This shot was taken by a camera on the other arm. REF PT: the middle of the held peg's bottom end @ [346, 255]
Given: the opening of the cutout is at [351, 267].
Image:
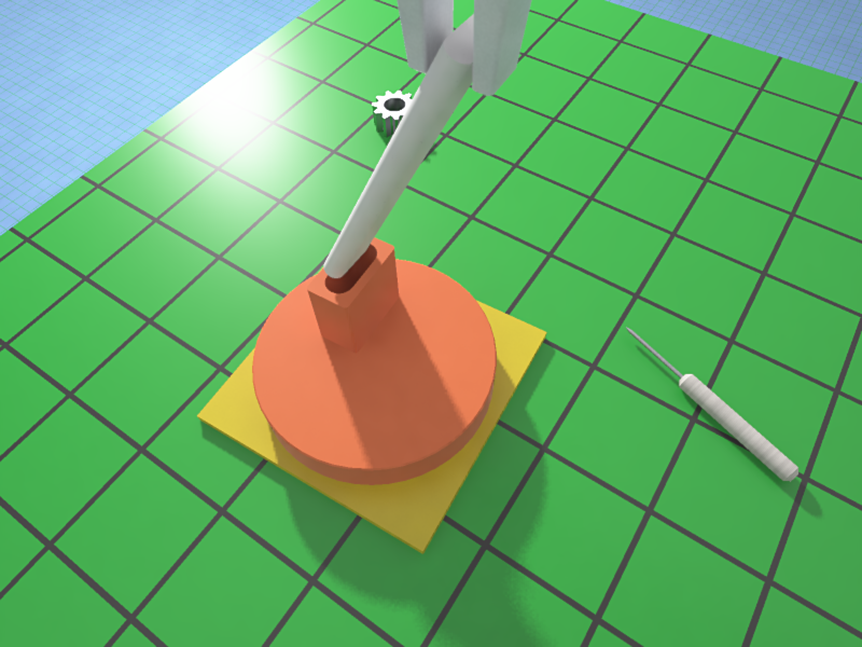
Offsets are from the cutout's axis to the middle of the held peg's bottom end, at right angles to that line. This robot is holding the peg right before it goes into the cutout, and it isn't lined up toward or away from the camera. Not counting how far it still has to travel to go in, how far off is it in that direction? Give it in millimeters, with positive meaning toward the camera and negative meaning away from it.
-4.2 mm
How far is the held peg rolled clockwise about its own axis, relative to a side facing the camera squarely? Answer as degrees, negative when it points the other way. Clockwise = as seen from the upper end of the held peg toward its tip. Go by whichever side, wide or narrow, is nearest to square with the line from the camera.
10
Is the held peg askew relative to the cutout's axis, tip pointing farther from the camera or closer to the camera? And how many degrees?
14° farther
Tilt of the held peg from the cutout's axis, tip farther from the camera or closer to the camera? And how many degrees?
14° farther
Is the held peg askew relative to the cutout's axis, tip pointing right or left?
left
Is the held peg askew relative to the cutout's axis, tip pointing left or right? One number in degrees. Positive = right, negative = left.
-22
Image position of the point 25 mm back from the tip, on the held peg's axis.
[364, 224]
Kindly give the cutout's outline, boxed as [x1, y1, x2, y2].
[325, 242, 377, 293]
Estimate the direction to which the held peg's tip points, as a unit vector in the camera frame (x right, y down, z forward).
[-0.39, 0.39, 0.83]
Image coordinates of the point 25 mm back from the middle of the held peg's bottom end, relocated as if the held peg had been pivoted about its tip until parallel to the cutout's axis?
[337, 214]
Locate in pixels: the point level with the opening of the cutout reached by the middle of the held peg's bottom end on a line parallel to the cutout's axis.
[347, 260]
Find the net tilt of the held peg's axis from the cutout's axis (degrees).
25
